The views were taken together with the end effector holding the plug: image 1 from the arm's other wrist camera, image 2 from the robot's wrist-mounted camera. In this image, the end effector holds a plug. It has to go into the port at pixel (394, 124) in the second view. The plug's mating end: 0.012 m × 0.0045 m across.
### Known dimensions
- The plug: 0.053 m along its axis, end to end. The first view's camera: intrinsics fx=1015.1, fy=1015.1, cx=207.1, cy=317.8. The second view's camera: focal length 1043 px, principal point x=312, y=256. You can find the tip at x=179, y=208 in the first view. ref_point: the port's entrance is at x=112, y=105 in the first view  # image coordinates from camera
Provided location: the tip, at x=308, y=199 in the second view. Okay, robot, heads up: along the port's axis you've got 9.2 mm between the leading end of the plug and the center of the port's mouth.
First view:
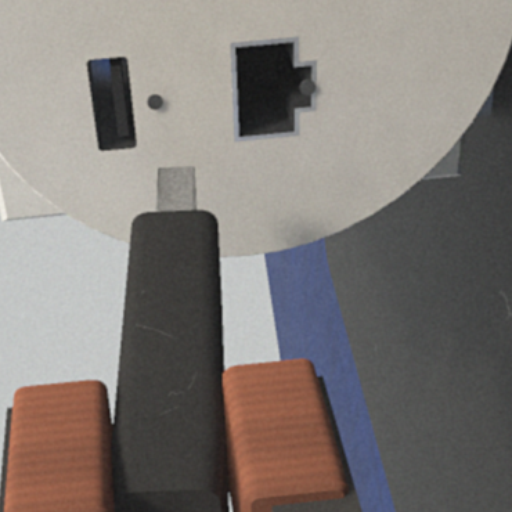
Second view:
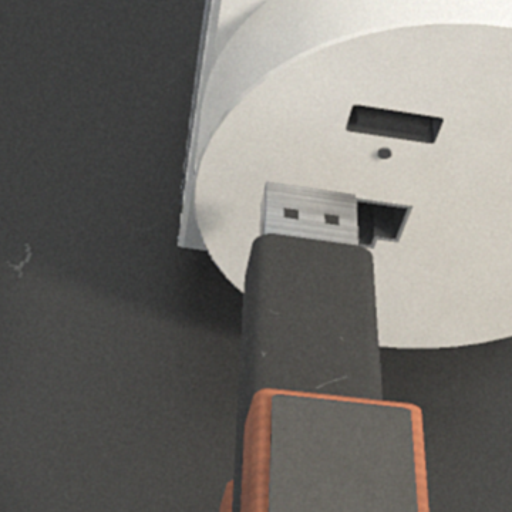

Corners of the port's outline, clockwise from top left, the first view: x=85, y=59, x=127, y=56, x=137, y=147, x=98, y=151
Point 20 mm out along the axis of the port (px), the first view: x=116, y=186
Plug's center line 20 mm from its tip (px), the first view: x=177, y=305
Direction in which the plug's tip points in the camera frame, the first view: [-0.01, -0.62, 0.79]
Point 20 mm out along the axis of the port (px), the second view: x=400, y=238
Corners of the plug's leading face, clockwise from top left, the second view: x=265, y=179, x=356, y=193, x=348, y=217, x=260, y=204
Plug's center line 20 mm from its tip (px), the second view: x=308, y=313
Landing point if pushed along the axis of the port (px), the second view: x=308, y=149
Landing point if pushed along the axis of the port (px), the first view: x=174, y=171
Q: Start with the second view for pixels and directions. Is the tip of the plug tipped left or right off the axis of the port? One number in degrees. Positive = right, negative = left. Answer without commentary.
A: -1
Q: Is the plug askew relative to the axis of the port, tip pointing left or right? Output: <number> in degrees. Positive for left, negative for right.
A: 1
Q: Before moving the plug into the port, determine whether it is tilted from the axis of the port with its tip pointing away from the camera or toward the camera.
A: Away
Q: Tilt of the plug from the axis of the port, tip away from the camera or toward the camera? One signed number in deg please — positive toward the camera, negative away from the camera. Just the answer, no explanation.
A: -5
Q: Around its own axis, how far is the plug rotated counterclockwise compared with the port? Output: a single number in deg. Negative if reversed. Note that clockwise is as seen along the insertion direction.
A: 0
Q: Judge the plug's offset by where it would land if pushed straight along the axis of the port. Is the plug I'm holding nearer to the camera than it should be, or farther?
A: It's farther than it should be.
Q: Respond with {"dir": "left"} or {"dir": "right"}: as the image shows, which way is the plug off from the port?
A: {"dir": "left"}
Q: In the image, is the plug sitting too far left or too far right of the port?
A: Left
